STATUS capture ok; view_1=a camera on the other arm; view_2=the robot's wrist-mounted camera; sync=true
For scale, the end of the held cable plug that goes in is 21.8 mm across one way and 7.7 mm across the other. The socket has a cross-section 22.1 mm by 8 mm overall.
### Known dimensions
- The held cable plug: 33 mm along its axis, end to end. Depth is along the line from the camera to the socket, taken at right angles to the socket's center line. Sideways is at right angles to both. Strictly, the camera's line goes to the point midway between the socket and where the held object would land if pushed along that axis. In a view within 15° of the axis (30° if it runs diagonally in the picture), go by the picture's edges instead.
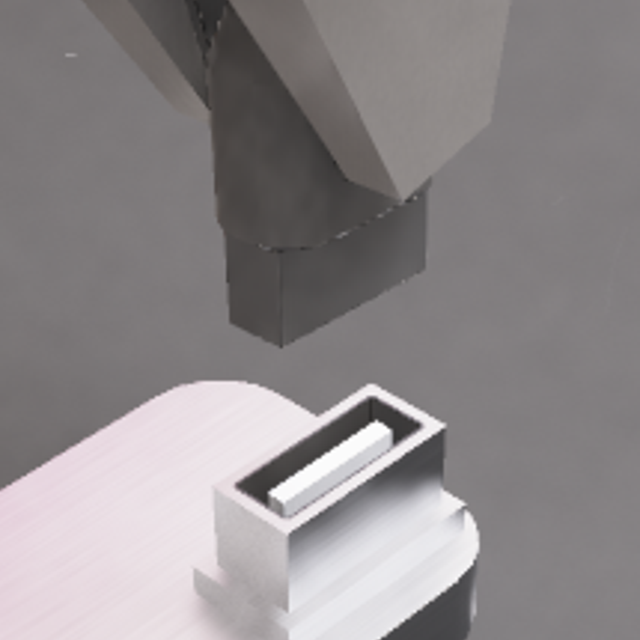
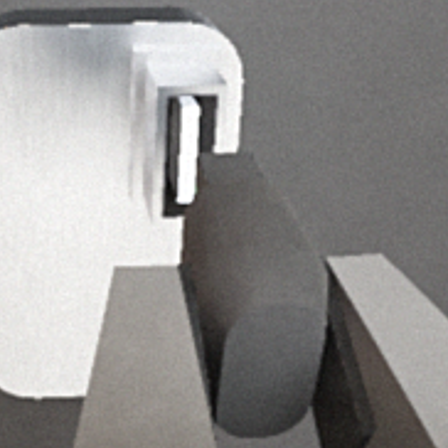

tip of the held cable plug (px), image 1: (329, 296)
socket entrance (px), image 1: (330, 455)
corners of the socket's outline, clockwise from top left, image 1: (235, 485), (371, 396), (423, 425), (286, 518)
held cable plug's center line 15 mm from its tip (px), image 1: (326, 160)
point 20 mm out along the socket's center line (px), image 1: (330, 304)
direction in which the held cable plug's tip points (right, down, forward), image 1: [0.04, 0.75, 0.66]
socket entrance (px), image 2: (189, 158)
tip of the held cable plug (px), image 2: (218, 223)
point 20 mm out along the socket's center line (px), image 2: (217, 219)
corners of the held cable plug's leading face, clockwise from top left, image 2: (195, 151), (251, 150), (238, 287), (186, 289)
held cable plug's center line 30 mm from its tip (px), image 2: (263, 356)
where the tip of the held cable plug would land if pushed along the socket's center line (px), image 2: (188, 158)
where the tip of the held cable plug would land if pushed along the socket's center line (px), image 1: (330, 455)
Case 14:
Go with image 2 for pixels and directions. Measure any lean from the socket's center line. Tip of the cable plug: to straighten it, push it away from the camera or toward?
Toward
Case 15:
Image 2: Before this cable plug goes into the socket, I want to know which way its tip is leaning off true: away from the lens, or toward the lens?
Away from the lens
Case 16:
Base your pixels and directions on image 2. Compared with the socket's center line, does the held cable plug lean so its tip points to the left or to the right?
right
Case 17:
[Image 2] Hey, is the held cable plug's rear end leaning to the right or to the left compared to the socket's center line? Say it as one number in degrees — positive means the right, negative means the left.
-3
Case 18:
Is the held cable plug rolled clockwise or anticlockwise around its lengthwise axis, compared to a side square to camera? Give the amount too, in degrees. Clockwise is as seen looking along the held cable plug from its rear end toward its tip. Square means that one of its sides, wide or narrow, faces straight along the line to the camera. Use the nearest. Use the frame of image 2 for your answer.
clockwise, 21 deg
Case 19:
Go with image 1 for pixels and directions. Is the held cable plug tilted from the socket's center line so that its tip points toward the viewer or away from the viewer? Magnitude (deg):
toward, 5 deg
